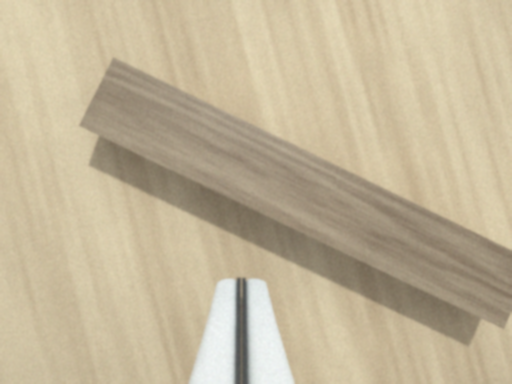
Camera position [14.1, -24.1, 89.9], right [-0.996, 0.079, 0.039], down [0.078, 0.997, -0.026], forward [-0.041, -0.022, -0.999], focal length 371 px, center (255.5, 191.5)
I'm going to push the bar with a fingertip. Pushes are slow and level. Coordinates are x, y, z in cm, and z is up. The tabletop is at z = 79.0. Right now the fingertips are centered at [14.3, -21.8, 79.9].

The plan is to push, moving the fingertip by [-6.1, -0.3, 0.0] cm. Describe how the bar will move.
It slides, and turns counterclockwise by about 10° (seen from above).

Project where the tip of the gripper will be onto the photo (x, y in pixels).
[462, 257]

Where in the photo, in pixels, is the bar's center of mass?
[306, 195]
